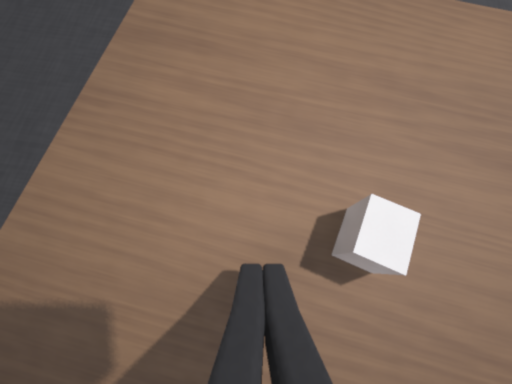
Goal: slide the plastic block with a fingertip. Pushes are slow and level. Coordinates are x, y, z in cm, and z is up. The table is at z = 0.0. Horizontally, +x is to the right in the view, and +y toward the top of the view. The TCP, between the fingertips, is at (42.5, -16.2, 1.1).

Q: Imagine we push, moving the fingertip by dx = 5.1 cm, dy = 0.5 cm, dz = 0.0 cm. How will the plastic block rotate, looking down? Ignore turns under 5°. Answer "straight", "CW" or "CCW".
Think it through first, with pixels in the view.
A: The push goes from (262, 281) to (371, 269).
In the view, it goes mostly right.
The center of mass is at (371, 236).
The push's line passes below the center of mass.
Pushing right, below the center of mass, turns it counterclockwise.
Answer: CCW

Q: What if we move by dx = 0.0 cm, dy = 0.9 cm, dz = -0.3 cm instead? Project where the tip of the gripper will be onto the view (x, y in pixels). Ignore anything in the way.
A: (261, 260)

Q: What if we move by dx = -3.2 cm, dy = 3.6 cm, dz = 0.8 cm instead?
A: (192, 200)

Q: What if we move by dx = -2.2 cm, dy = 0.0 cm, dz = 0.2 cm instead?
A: (212, 281)
